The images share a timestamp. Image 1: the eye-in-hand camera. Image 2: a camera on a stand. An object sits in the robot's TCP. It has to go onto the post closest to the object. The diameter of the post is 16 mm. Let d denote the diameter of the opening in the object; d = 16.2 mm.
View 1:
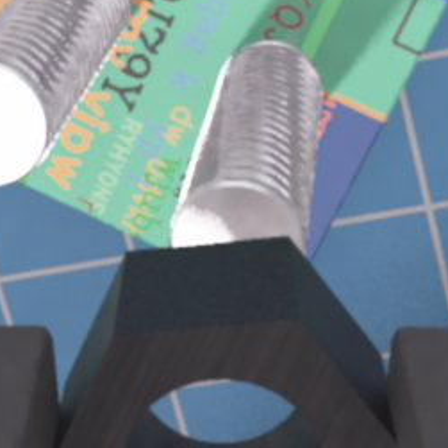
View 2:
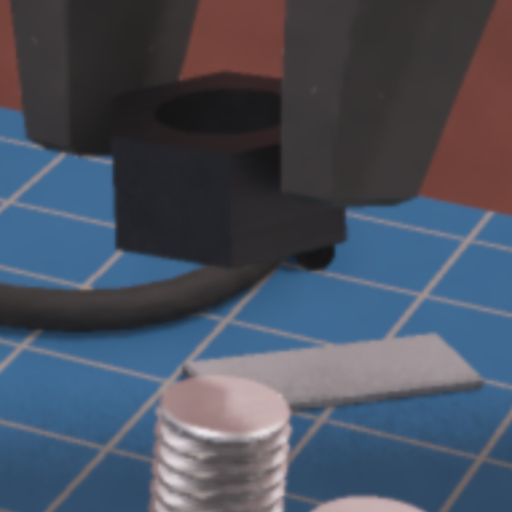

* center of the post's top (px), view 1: (237, 245)
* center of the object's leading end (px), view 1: (222, 366)
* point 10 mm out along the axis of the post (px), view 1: (226, 294)
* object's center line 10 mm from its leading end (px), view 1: (222, 438)
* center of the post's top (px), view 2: (224, 403)
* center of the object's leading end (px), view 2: (229, 224)
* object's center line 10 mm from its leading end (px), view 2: (227, 141)
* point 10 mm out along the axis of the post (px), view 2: (231, 327)
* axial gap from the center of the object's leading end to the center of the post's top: 23.0 mm
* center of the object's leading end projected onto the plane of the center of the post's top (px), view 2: (214, 402)
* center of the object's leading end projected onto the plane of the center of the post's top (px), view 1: (247, 241)

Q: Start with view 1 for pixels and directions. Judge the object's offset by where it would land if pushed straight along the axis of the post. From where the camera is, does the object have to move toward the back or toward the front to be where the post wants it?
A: back

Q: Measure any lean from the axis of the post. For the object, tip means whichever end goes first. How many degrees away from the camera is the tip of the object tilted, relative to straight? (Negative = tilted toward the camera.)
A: 1.6°

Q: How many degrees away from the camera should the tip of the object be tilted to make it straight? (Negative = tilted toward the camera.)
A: -1.6°

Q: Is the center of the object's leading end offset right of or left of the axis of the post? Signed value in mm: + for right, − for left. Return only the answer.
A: +1.0

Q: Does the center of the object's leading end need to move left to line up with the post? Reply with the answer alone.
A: yes

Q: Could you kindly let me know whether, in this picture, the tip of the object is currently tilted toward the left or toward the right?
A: The tip is tilted toward the left.
